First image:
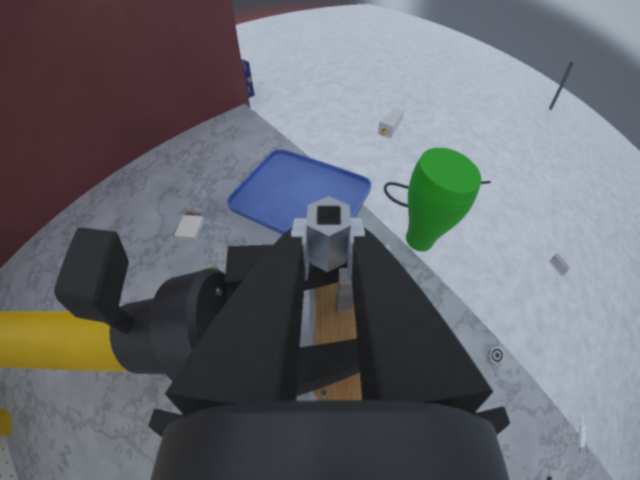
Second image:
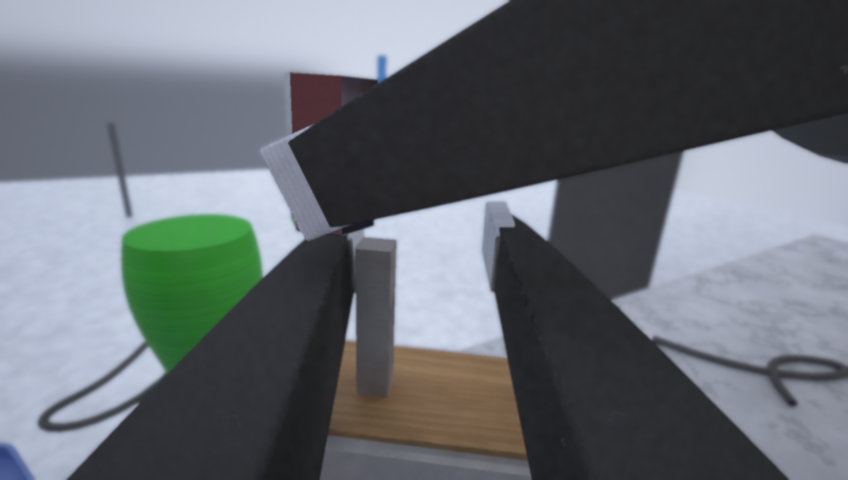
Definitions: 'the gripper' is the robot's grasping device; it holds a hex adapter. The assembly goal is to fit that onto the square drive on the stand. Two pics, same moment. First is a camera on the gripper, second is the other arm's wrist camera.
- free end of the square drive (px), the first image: [348, 276]
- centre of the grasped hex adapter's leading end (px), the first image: [327, 254]
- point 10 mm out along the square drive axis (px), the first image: [349, 267]
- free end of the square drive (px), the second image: [376, 243]
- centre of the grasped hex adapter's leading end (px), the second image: [332, 222]
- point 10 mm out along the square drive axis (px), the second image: [376, 207]
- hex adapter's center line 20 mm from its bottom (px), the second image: [331, 135]
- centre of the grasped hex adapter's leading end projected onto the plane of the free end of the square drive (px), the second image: [333, 256]
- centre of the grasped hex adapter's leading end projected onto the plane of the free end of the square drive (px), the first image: [327, 262]
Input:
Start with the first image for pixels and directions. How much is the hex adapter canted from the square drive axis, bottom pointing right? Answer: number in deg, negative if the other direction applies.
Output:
-1
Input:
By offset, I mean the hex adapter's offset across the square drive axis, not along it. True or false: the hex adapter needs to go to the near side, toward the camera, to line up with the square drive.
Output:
True
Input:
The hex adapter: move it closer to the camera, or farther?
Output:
Closer
